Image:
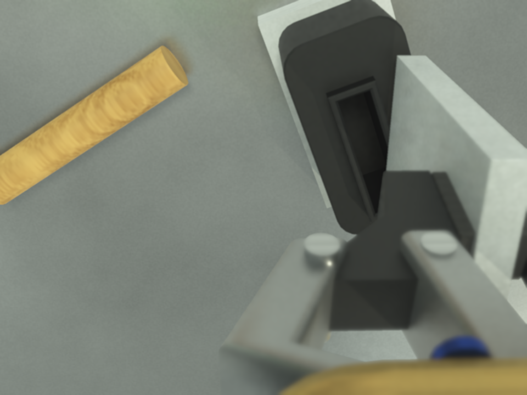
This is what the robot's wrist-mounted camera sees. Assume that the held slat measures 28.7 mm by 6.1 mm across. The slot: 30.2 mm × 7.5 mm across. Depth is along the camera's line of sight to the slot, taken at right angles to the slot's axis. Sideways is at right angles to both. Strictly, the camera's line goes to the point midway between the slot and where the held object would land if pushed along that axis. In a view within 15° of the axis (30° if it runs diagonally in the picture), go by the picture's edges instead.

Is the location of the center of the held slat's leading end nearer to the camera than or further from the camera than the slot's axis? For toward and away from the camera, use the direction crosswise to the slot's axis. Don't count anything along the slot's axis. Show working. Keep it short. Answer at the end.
Tip at (404,119), slot at (373,155)
Gap along the axis ≈ 0.2 mm
Pushed straight in, it lands at (404,119)
Its miss has a component of 16.8 px nearer to the camera
Scale that way ≈ 4.0 px/mm
Offset = 16.8 / 4.0 = 4.2 mm
Answer: Nearer
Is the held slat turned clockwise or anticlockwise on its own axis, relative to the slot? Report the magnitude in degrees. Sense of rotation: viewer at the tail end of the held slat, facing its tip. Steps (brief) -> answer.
Across its tip, its midline runs from (391,119) to (417,119)
Matched to the slot, that would run from (391,124) to (417,114)
So it's rolled about 21° clockwise
Answer: 21° clockwise
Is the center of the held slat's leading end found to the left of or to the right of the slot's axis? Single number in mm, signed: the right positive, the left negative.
10.0
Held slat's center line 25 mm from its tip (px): (434,163)
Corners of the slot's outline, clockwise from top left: (338,102), (370,90), (405,204), (375,214)
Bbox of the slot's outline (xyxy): [338, 90, 405, 214]
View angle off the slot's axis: 25°
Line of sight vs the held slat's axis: 24°
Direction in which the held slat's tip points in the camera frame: [-0.02, -0.45, 0.89]
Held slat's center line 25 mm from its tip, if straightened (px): (434,163)
